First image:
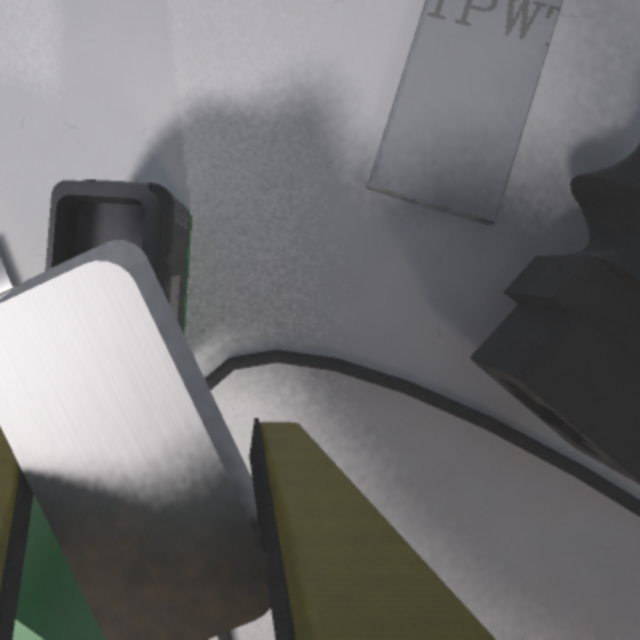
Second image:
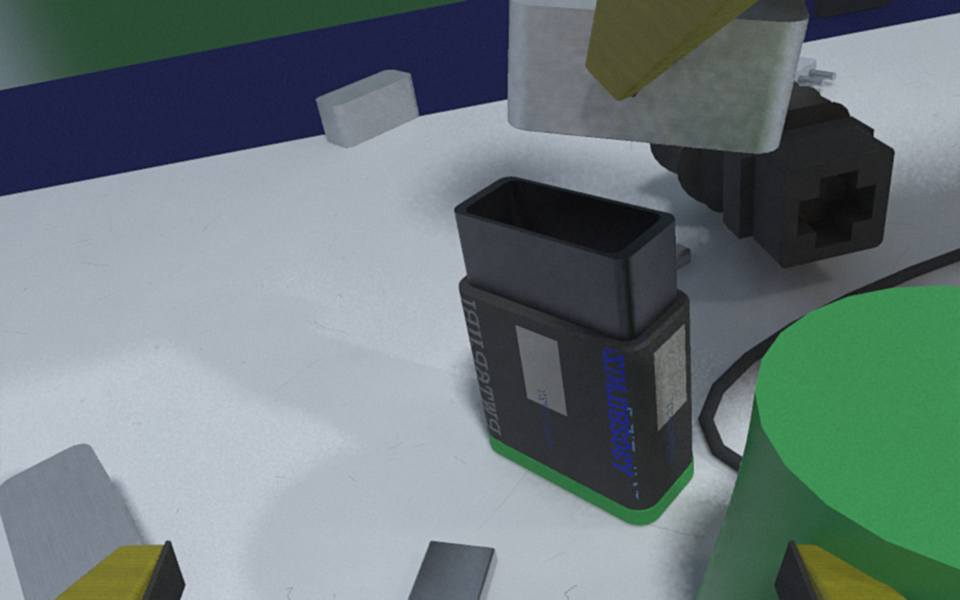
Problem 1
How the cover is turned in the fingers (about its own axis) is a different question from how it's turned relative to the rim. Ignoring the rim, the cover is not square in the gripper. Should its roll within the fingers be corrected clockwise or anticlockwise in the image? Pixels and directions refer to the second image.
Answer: Clockwise

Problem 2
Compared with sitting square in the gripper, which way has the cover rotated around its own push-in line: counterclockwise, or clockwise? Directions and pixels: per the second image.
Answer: It has rotated counterclockwise, by 25.5 degrees.

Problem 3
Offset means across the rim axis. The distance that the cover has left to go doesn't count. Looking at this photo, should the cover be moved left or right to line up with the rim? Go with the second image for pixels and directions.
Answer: It should be moved left.

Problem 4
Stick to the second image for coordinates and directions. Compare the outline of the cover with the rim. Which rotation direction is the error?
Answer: Counterclockwise

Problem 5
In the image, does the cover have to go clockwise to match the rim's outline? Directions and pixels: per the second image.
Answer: Yes.

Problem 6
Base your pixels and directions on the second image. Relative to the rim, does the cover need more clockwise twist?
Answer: Yes.

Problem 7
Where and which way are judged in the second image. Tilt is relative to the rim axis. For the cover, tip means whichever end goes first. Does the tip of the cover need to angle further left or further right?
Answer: Further right
